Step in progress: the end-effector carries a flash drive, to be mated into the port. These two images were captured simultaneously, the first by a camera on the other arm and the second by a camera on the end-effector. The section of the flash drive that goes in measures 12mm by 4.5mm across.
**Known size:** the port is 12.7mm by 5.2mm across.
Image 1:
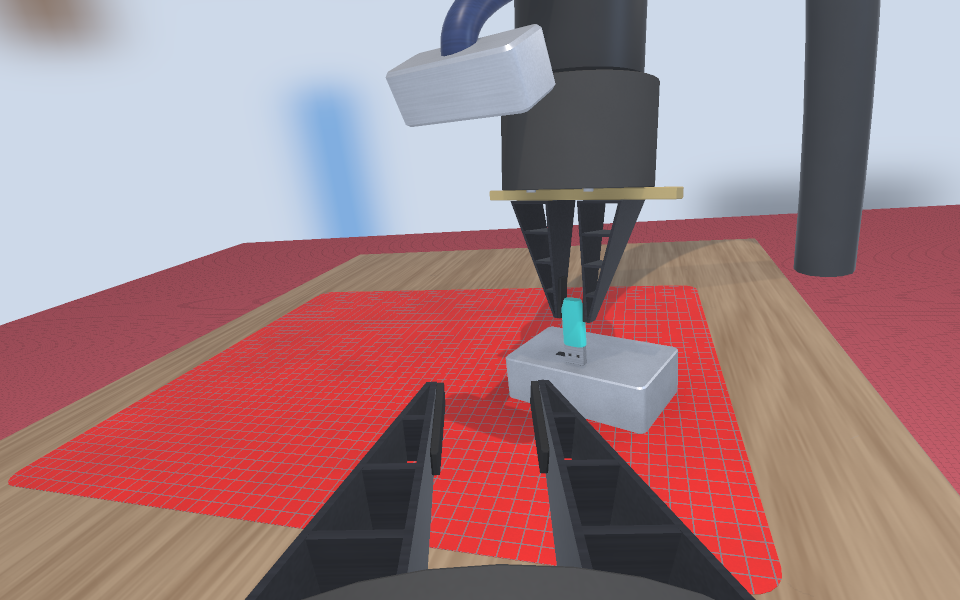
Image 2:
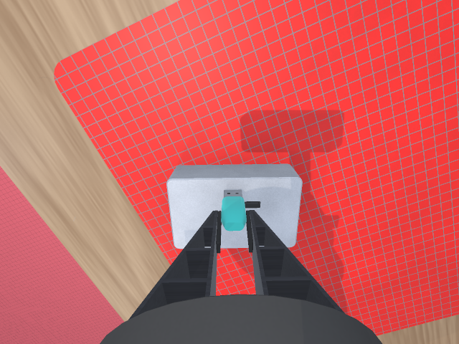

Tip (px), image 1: [576, 362]
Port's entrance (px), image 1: [565, 354]
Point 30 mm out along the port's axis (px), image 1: [563, 310]
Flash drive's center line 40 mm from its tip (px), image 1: [572, 299]
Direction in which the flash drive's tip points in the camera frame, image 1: [0.11, 0.94, 0.32]
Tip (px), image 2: [232, 192]
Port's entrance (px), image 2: [251, 204]
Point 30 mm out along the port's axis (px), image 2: [256, 229]
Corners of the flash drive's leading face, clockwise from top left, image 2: [223, 189], [241, 189], [241, 195], [224, 195]
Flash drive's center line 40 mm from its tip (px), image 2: [234, 226]
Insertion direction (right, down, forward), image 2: [-0.01, -0.36, 0.93]
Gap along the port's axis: 1.9 mm
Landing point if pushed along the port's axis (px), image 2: [232, 191]
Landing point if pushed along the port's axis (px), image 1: [576, 365]
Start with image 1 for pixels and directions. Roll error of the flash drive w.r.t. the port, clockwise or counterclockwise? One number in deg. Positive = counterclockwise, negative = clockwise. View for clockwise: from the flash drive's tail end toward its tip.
0
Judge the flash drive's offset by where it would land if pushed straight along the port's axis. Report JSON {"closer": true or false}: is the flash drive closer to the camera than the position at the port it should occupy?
{"closer": true}
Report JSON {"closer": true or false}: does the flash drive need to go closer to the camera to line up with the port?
{"closer": false}
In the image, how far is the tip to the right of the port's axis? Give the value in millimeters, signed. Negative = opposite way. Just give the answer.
+5.9
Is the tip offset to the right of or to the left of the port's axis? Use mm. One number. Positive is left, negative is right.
-5.9
